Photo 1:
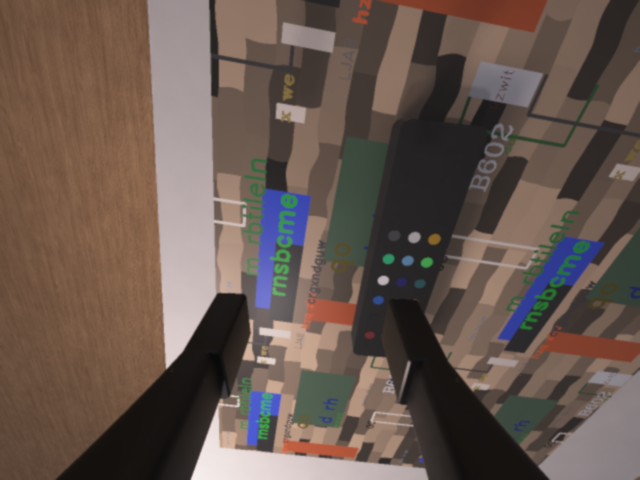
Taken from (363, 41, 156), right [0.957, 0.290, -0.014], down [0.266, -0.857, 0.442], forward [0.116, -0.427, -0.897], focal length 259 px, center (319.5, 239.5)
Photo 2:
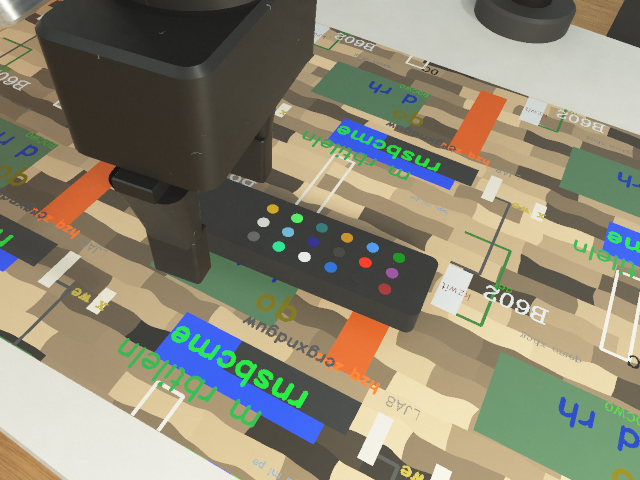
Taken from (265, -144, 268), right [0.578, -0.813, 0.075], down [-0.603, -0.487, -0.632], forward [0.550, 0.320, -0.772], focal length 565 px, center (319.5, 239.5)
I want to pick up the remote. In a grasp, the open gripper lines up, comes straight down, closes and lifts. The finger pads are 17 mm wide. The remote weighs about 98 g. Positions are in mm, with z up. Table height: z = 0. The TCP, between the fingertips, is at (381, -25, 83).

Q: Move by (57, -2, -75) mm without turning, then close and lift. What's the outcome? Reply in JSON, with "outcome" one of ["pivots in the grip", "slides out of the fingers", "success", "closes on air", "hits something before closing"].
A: {"outcome": "success"}
